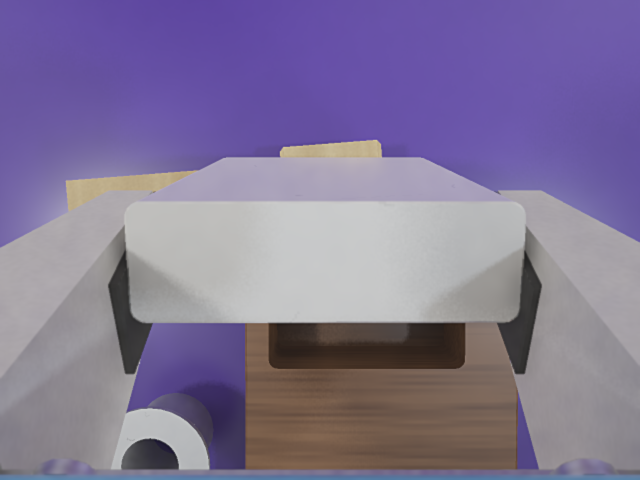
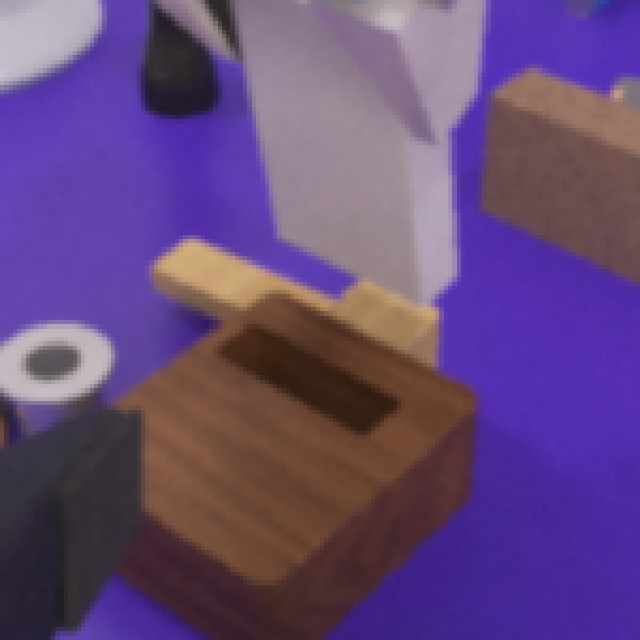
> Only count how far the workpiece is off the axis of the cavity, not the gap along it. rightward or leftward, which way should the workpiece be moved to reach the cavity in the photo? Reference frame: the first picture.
rightward

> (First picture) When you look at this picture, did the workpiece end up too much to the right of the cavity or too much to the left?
left

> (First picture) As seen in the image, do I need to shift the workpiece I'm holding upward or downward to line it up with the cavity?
downward

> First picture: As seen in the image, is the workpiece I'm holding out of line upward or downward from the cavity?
upward

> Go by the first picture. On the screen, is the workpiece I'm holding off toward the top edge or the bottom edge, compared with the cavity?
top

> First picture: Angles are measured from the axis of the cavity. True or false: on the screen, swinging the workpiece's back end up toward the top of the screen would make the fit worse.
False
